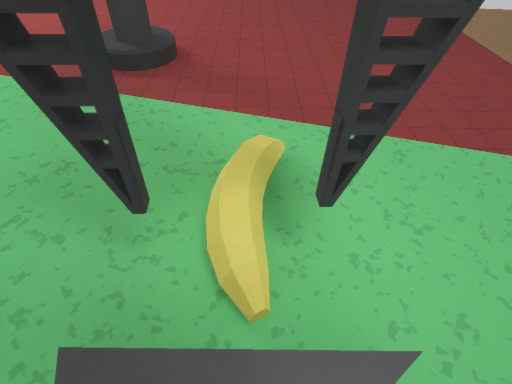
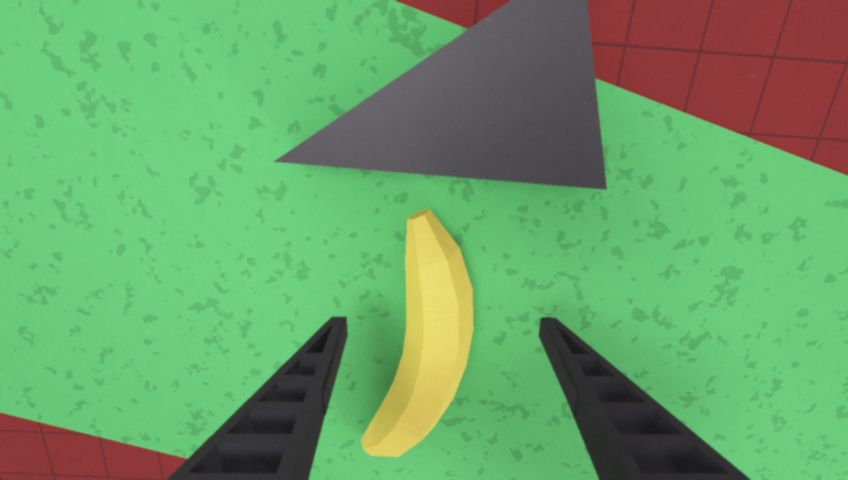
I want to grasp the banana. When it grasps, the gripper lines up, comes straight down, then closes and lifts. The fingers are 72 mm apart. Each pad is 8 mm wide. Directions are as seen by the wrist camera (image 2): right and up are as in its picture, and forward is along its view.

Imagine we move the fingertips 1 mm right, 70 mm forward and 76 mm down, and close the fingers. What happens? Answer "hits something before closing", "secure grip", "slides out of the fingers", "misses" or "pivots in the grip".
hits something before closing
